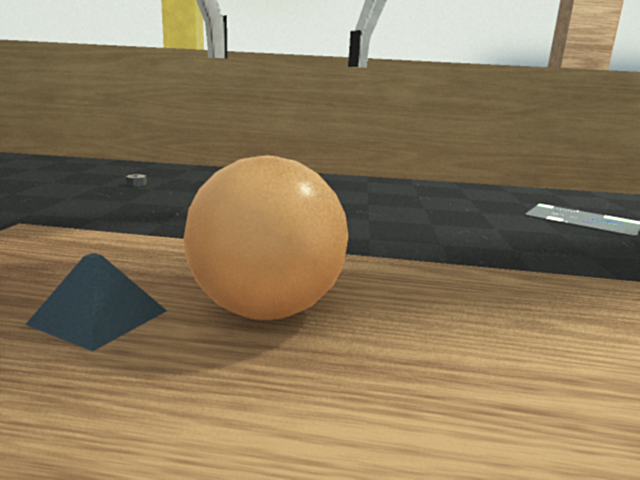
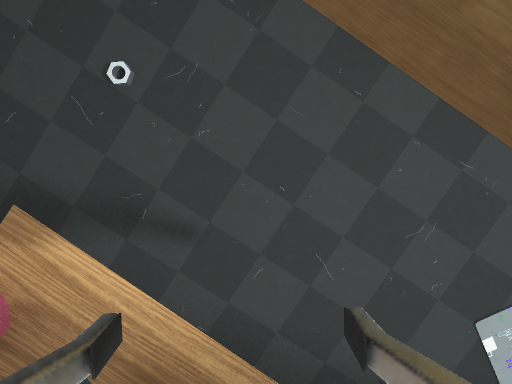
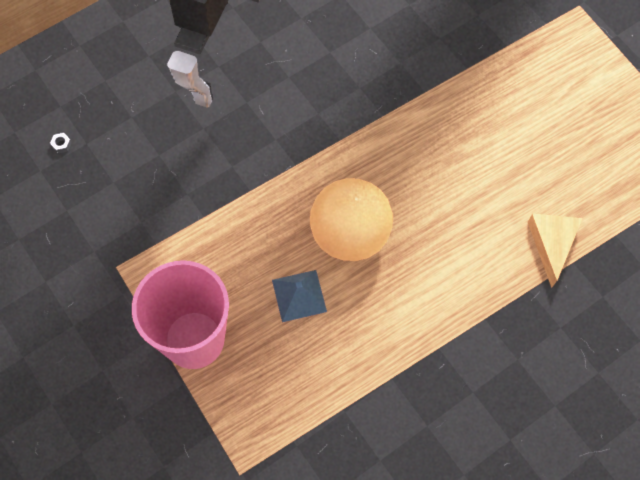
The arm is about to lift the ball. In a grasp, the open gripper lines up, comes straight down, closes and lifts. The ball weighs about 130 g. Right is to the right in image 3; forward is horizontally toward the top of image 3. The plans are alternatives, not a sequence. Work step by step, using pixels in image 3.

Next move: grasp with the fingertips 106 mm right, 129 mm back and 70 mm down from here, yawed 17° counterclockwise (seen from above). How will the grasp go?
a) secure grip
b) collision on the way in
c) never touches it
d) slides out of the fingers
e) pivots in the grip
Open fingertips: (348, 273) and (352, 164)
Their height above the table: 46 mm
Way in: clear.
The fingers overlap it by 27 mm from their tips.
Width at the pads: 69 mm
Once gripped, the pads press on it about 10° from head-on.
Weight: about 130 g
Center of mass: (351, 219), 1 mm horizontally from the middle of where it's gripped
The pads can hold that.
Answer: a

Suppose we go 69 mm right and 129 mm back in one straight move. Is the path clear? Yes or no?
Path of the gripper's tip: (229, 47) to (308, 183)
Height above the table: 116 mm to 116 mm
Nothing is in the way.
Answer: Yes

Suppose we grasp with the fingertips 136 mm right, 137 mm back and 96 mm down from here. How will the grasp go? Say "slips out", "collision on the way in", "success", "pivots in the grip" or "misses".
Open fingertips: (363, 288) and (399, 188)
Their height above the table: 20 mm
Way in: clear.
The fingers overlap it by 45 mm from their tips.
They meet a corner or a slope.
That's too steep for friction to hold.
Answer: slips out

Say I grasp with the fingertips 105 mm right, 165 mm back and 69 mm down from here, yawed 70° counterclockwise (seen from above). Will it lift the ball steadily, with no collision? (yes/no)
Open fingertips: (303, 219) and (396, 291)
Their height above the table: 47 mm
Way in: clear.
The fingers overlap it by 17 mm from their tips.
They only catch its edge, so the first finger pushes it aside.
Answer: no

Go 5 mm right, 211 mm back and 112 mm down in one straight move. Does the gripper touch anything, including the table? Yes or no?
Path of the gripper's tip: (229, 47) to (235, 320)
Height above the table: 116 mm to 4 mm
After 139 mm, a finger hits the cup at (192, 262).
Answer: Yes

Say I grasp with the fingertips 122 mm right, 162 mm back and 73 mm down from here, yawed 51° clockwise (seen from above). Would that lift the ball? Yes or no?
Open fingertips: (312, 272) and (424, 236)
Their height above the table: 43 mm
Way in: clear.
The fingers overlap it by 13 mm from their tips.
They meet a corner or a slope.
That's too steep for friction to hold.
Answer: No

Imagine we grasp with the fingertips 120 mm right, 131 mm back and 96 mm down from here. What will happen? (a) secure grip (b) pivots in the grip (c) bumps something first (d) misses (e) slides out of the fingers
Open fingertips: (345, 282) and (383, 183)
Their height above the table: 20 mm
Way in: clear.
The fingers overlap it by 53 mm from their tips.
Width at the pads: 72 mm
Once gripped, the pads press on it about 20° from head-on.
Weight: about 130 g
Center of mass: (351, 219), 14 mm horizontally from the middle of where it's gripped
The pads can hold that.
Answer: a

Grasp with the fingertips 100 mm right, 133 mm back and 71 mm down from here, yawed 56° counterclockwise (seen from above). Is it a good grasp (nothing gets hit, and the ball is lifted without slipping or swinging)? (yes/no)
Open fingertips: (309, 178) and (378, 267)
Their height above the table: 45 mm
Way in: clear.
The fingers overlap it by 29 mm from their tips.
Width at the pads: 70 mm
Once gripped, the pads press on it about 10° from head-on.
Weight: about 130 g
Center of mass: (351, 219), 10 mm horizontally from the middle of where it's gripped
The pads can hold that.
Answer: yes
